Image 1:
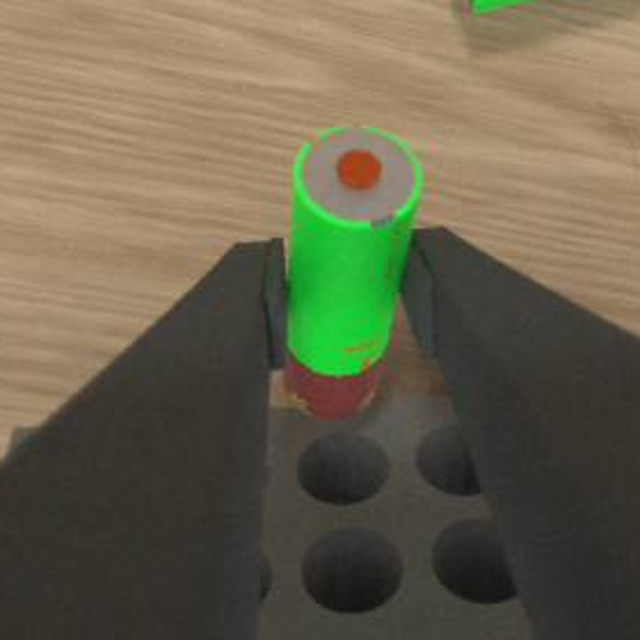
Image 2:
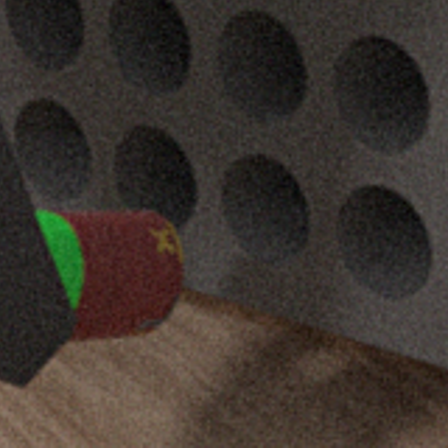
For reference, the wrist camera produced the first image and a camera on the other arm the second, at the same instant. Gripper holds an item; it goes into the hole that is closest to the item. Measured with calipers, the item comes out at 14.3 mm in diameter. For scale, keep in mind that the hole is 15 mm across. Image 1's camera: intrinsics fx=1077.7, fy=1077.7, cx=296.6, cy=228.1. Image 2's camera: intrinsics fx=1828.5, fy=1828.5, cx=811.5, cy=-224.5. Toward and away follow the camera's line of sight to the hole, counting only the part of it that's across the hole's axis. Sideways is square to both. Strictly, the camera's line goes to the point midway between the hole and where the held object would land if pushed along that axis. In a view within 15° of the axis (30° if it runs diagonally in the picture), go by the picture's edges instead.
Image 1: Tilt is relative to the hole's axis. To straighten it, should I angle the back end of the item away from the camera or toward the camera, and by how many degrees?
Away from the camera, 19 degrees

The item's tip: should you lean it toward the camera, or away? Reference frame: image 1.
toward

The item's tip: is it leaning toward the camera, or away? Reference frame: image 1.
away

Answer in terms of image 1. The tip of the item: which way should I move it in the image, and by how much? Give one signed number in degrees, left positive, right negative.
-6°

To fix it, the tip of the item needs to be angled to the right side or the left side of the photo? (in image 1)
It needs to be angled to the right side.

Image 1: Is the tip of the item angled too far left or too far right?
Too far left

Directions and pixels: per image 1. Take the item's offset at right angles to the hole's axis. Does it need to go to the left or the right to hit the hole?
right
